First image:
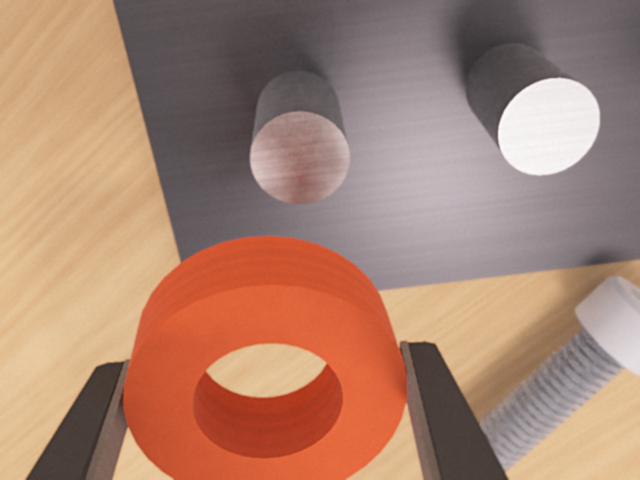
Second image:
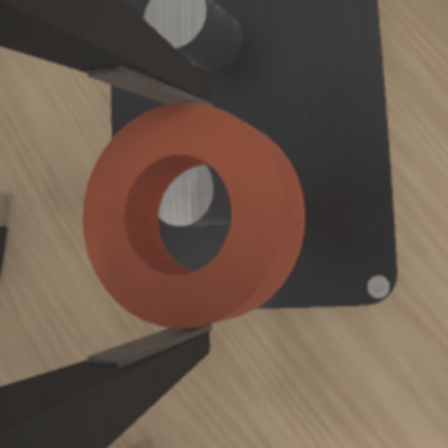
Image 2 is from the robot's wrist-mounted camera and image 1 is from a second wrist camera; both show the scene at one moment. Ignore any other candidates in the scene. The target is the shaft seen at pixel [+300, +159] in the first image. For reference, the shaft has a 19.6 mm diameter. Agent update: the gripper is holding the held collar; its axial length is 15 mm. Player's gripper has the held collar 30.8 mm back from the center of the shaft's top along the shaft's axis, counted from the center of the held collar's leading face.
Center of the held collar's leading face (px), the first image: x=265, y=345
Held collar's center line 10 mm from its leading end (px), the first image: x=267, y=384
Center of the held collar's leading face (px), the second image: x=206, y=219
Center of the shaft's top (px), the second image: x=179, y=189
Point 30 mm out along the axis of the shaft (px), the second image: x=122, y=184
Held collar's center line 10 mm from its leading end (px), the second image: x=185, y=216
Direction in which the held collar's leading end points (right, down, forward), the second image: [0.24, 0.06, 0.97]
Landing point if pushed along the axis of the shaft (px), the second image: x=254, y=218
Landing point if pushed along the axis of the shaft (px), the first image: x=270, y=255
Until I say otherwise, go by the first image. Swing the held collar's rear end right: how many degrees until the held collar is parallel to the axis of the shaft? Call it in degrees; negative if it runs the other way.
-4
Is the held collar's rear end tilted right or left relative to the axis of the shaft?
Right
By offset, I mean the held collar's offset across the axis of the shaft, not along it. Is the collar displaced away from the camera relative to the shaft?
Yes
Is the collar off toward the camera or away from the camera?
away from the camera
